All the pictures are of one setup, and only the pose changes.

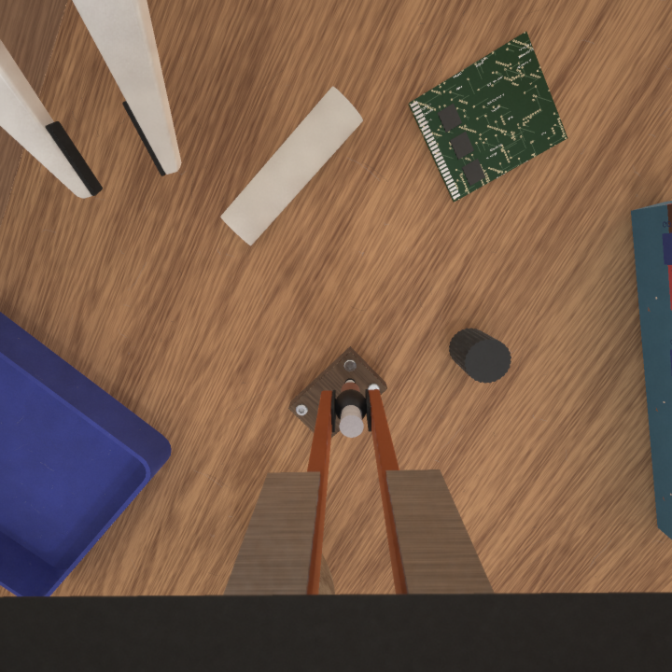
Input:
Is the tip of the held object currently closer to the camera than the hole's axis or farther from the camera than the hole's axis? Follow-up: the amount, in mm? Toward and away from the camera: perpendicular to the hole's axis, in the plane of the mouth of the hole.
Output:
0.0 mm
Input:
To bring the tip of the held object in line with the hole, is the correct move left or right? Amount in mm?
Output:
0.0 mm
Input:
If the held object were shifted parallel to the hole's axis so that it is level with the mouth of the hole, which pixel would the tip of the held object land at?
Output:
[350, 383]

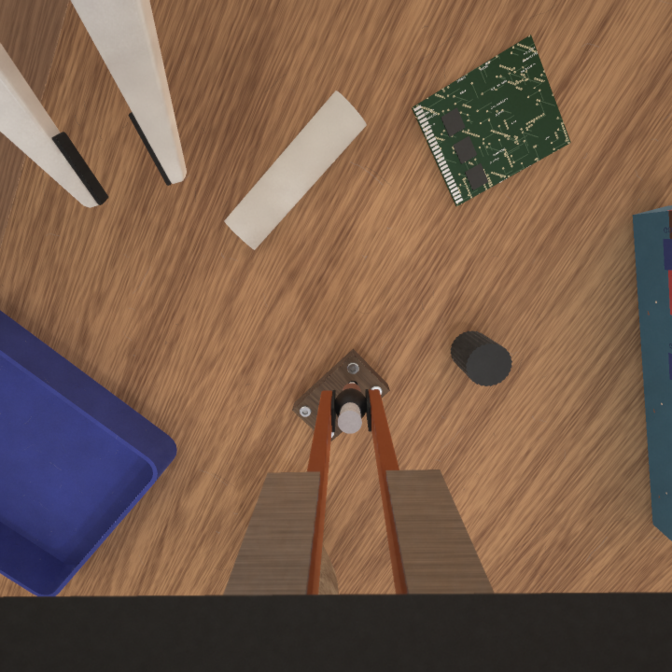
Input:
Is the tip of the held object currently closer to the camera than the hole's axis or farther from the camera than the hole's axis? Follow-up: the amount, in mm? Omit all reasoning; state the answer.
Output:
closer, 1.1 mm
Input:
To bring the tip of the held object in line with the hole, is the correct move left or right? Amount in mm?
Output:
right, 0.6 mm
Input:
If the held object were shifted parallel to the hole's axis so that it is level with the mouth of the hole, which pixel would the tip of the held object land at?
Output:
[351, 383]

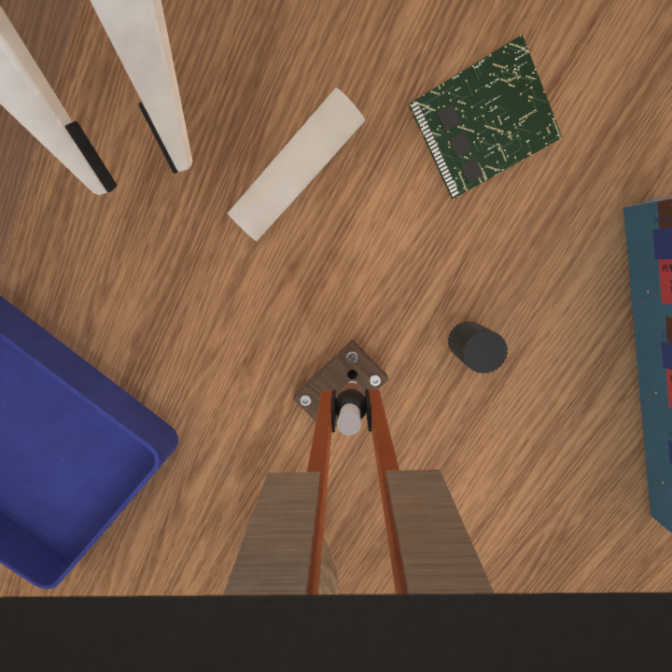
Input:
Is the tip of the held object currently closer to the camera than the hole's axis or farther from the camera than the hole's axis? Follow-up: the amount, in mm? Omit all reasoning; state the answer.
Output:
farther, 3.2 mm
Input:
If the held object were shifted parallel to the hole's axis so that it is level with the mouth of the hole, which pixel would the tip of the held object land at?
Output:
[352, 380]

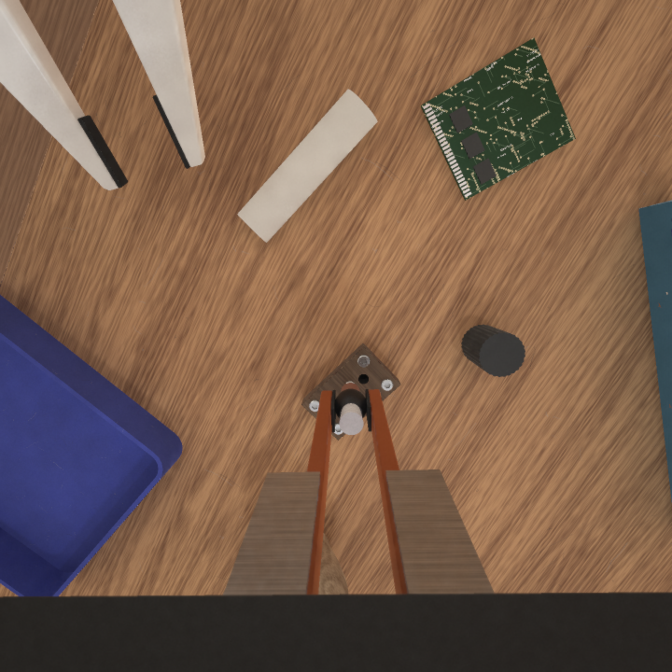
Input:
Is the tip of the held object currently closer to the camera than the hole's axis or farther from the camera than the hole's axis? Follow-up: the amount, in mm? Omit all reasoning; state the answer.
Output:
farther, 2.3 mm
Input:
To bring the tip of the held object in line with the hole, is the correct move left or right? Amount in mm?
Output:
right, 7.6 mm
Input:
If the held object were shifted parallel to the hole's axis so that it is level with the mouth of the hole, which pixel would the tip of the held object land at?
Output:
[350, 384]

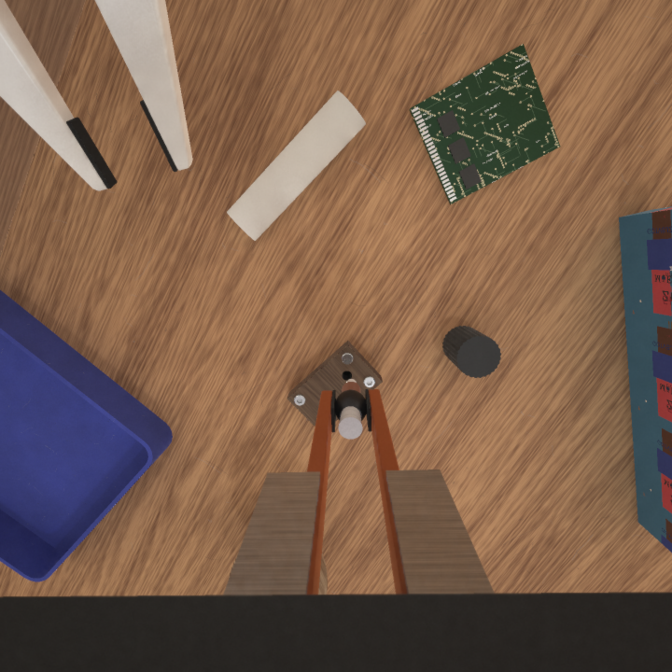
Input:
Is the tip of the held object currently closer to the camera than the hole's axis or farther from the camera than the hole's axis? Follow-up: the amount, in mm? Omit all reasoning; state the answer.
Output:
farther, 0.9 mm
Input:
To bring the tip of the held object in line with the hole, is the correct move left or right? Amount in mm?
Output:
left, 2.4 mm
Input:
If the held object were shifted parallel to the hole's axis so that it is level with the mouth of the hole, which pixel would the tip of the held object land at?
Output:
[351, 377]

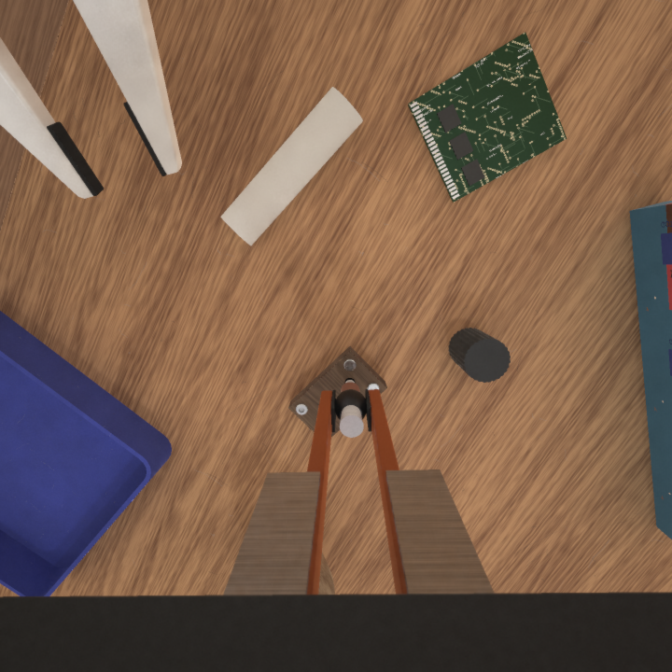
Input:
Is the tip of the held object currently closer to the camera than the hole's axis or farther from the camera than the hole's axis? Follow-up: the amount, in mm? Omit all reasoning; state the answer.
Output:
0.0 mm
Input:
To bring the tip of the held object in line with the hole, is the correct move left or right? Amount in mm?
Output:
0.0 mm
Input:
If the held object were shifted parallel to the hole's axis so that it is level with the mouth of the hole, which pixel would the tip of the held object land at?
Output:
[349, 382]

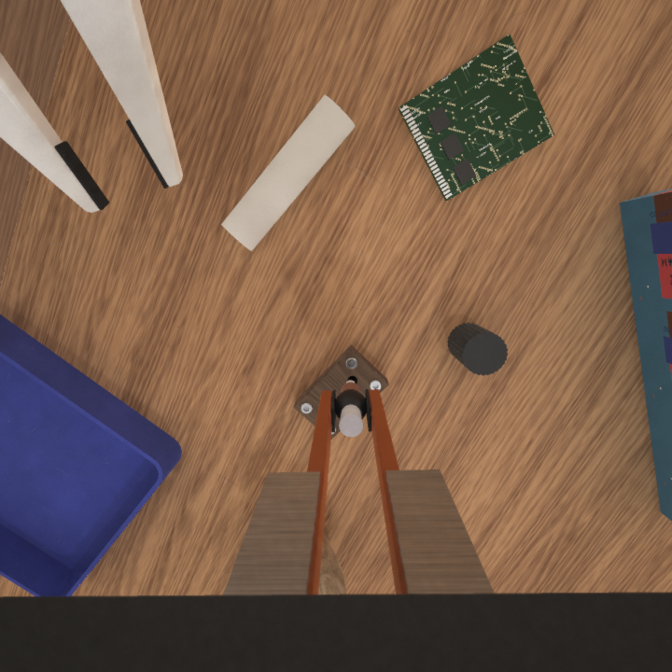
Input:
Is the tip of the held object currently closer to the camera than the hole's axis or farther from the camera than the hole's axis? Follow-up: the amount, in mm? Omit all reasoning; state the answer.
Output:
closer, 0.4 mm
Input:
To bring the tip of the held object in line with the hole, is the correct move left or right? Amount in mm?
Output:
right, 1.1 mm
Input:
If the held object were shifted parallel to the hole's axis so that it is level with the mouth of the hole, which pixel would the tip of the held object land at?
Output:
[350, 380]
